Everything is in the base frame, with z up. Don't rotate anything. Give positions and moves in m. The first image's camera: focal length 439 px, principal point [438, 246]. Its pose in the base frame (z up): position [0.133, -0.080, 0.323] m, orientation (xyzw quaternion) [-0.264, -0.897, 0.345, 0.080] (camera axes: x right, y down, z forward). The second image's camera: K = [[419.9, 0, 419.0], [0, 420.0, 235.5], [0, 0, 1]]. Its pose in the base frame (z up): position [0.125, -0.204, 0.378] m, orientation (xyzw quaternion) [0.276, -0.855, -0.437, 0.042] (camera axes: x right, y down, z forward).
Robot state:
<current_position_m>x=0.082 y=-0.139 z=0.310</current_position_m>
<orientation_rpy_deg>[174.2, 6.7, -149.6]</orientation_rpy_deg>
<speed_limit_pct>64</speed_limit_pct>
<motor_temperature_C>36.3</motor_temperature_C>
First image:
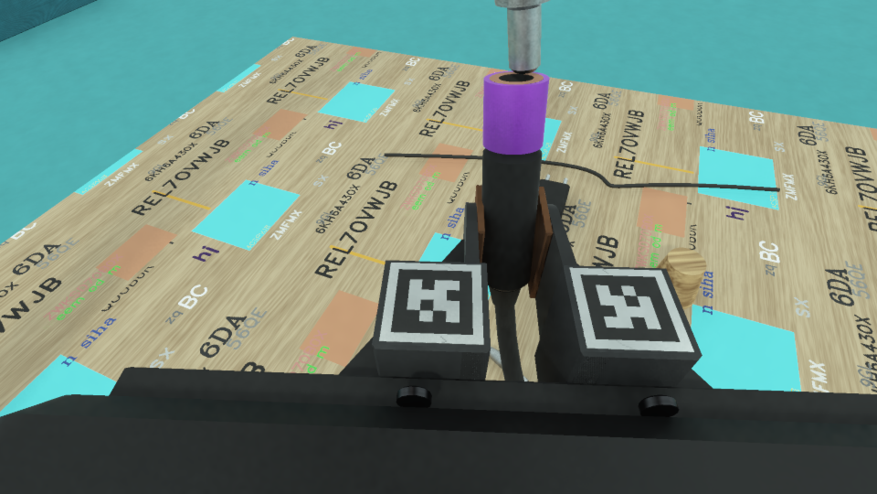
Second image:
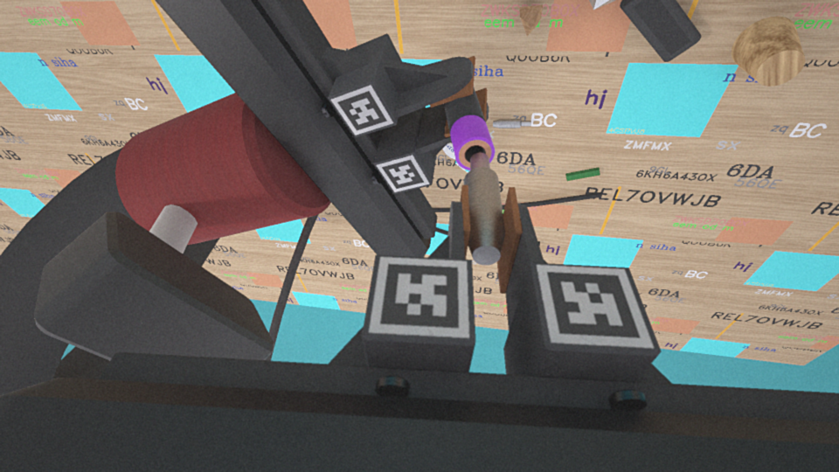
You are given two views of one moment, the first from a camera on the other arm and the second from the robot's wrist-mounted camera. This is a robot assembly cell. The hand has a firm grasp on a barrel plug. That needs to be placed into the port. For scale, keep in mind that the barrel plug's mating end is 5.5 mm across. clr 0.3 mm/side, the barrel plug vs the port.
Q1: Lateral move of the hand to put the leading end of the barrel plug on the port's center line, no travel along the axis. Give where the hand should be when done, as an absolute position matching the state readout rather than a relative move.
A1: x=0.084 y=-0.139 z=0.310
